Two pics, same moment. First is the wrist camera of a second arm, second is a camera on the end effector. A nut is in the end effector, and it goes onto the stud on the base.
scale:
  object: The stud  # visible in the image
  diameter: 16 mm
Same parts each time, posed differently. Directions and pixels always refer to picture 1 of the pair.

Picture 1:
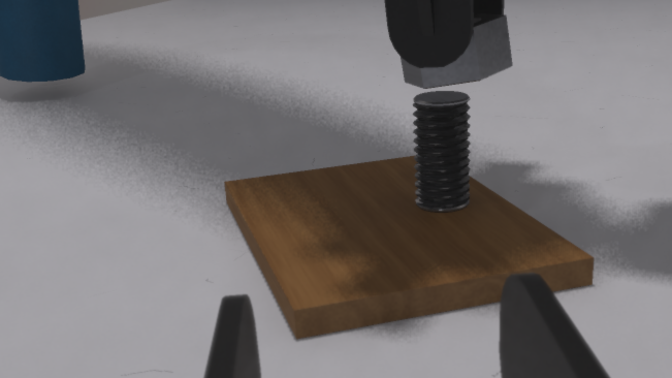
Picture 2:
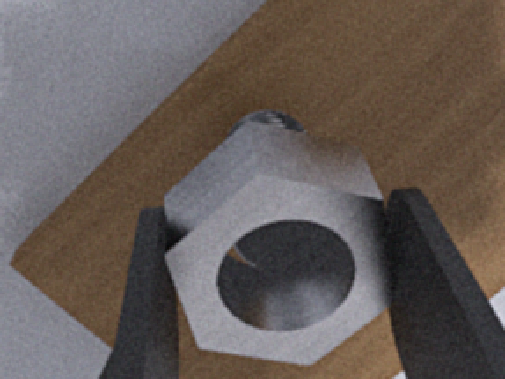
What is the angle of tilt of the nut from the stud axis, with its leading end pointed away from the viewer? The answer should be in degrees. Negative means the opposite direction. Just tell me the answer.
-1
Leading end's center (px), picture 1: [457, 75]
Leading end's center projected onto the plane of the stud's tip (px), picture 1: [457, 95]
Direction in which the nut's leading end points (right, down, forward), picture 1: [0.20, 0.92, 0.34]

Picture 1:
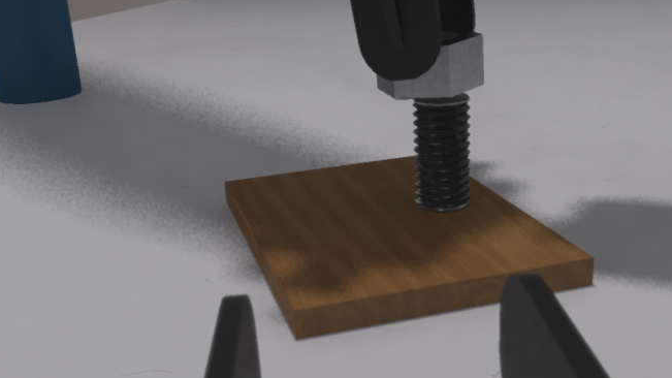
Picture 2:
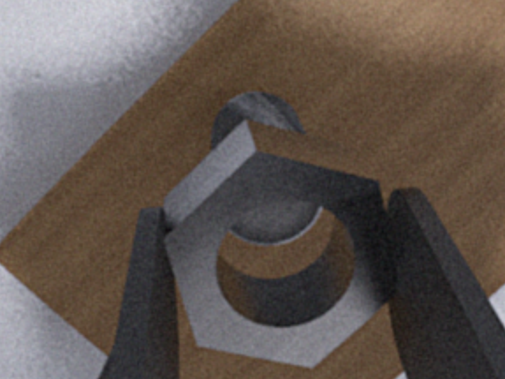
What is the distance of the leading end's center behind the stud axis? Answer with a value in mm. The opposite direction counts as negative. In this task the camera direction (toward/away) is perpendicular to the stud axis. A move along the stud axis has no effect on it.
+1
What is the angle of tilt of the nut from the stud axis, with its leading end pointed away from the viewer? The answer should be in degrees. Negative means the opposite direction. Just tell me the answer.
+2
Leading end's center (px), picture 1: [430, 87]
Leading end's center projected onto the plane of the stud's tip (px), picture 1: [430, 96]
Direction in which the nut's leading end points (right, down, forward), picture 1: [0.10, 0.91, 0.39]

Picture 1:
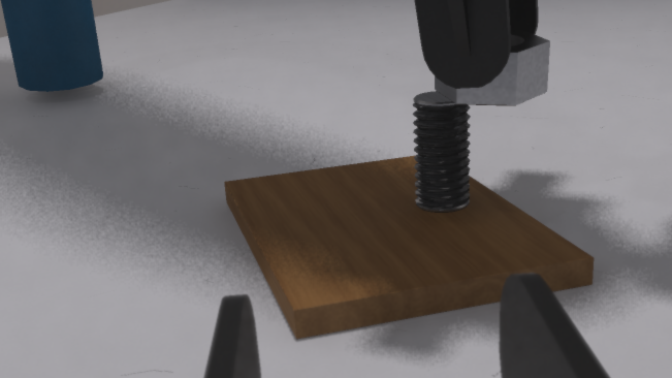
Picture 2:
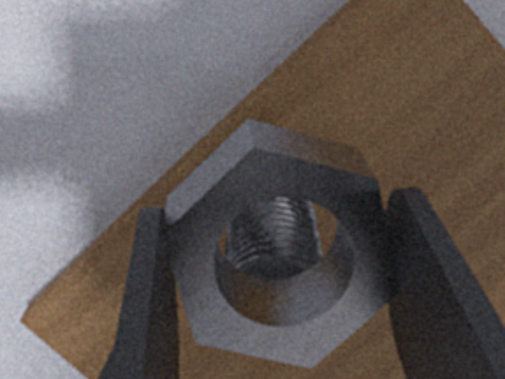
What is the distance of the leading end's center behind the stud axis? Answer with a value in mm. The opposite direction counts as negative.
-5
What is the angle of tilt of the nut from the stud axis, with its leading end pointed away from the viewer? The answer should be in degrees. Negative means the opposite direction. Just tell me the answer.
+4
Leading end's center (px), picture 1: [490, 91]
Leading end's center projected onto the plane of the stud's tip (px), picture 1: [490, 98]
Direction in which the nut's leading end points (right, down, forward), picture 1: [0.05, 0.90, 0.43]

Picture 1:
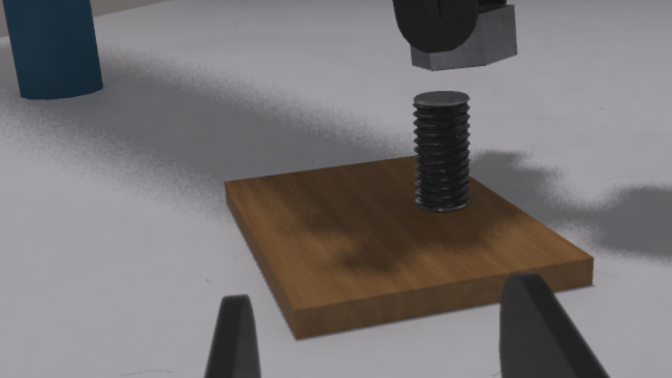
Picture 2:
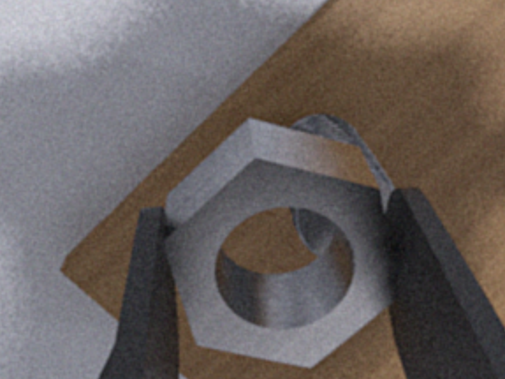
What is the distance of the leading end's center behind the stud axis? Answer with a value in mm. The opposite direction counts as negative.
+9
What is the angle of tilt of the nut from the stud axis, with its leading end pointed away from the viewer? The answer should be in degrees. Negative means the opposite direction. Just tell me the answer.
-2
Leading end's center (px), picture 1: [464, 60]
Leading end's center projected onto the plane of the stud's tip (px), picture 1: [464, 88]
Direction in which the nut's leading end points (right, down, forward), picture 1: [0.14, 0.93, 0.33]

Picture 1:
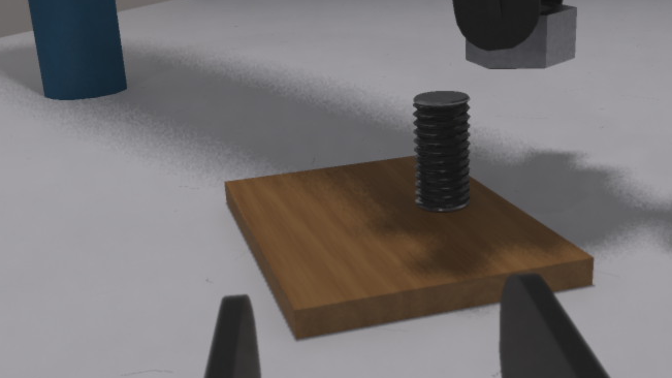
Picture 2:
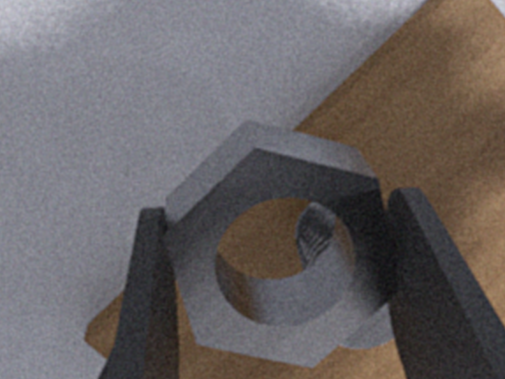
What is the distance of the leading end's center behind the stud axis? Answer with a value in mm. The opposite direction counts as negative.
+8
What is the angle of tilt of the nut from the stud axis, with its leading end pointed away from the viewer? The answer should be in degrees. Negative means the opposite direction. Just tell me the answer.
+1
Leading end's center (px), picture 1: [519, 59]
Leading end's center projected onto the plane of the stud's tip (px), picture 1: [518, 87]
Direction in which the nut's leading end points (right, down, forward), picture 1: [0.06, 0.92, 0.38]

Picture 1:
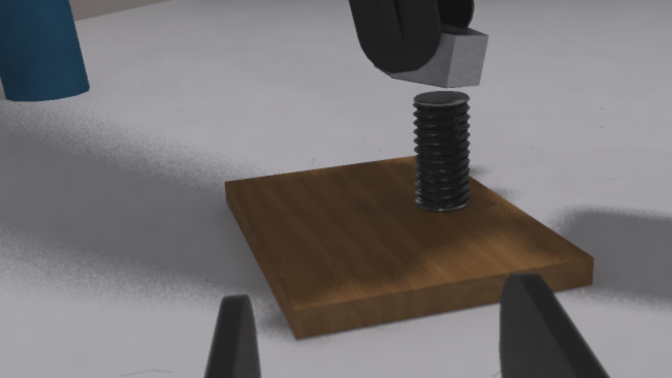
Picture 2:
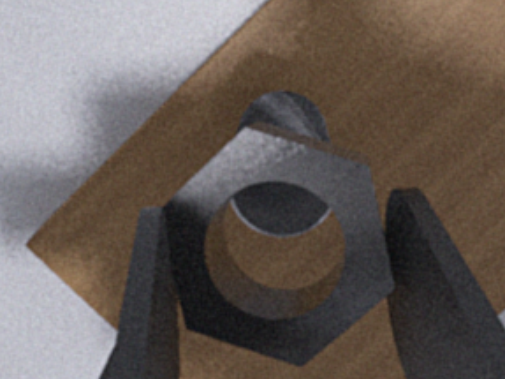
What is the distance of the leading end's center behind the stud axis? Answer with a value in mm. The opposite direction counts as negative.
+1
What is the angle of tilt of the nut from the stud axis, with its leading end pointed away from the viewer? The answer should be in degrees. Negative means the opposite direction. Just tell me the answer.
-2
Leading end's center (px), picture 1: [425, 76]
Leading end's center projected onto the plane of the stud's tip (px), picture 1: [426, 95]
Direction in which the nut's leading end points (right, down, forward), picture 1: [-0.14, 0.92, 0.36]
